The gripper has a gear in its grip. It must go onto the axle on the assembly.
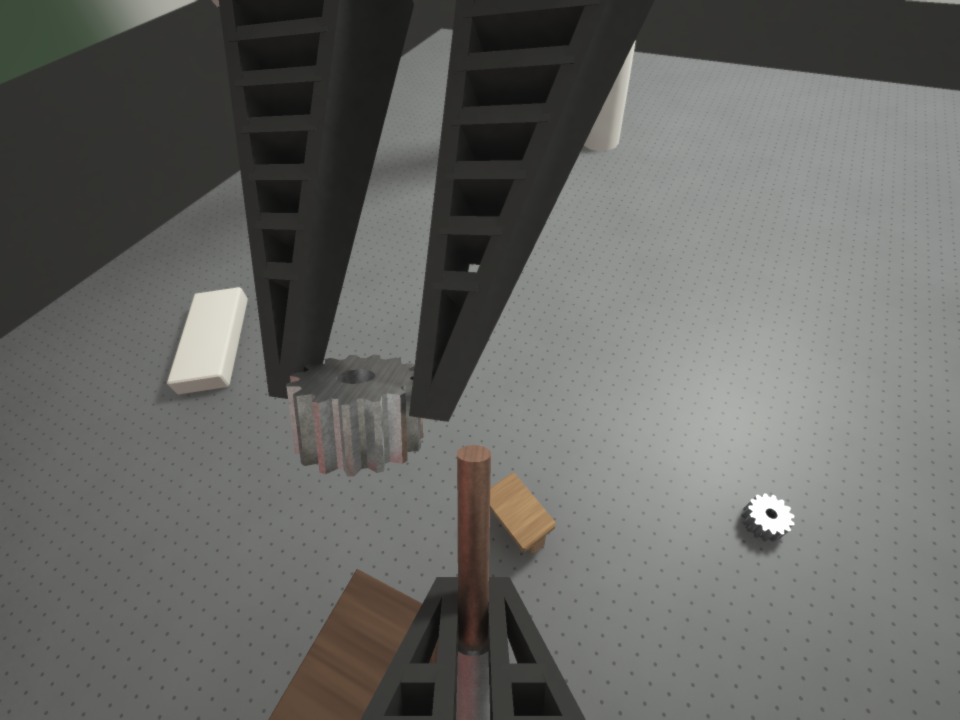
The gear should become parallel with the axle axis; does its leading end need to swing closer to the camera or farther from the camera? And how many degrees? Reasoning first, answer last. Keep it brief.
If it were straight, the gear would be seen about 63° from end-on
It's seen about 61° from end-on
Its tail end leans 63 - 61 = 2° closer to the camera, so its leading end points farther from the camera
So: Closer, 2°
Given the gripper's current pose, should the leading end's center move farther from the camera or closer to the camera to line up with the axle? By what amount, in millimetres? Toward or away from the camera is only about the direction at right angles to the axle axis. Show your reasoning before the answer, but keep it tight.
Leading end at x=360, y=440, axle at x=474, y=453
Gap along the axis ≈ 0.5 mm
Pushed straight on, it lands at x=360, y=443
Its miss has a component of 16.7 px farther from the camera
Scale that way ≈ 2.65 px/mm
Offset = 16.7 / 2.65 = 6.3 mm
So: Closer, 6.3 mm
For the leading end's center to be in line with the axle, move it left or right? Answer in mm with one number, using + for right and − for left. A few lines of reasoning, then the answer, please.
Leading end at x=360, y=440, axle at x=474, y=453
Gap along the axis ≈ 0.5 mm
Pushed straight on, it lands at x=360, y=443
Its miss has a component of 112.8 px left
Scale that way ≈ 5.46 px/mm
Offset = 112.8 / 5.46 = 20.7 mm
So: 20.7
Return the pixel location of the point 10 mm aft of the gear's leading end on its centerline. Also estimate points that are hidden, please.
x=357, y=392
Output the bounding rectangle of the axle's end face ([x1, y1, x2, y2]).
[457, 445, 491, 462]
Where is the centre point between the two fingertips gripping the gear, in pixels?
x=357, y=408
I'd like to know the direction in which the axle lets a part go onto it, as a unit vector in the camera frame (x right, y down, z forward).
[0.00, 0.95, 0.32]
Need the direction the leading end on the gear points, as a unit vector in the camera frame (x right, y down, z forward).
[-0.02, 0.94, 0.35]
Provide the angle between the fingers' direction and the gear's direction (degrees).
29°
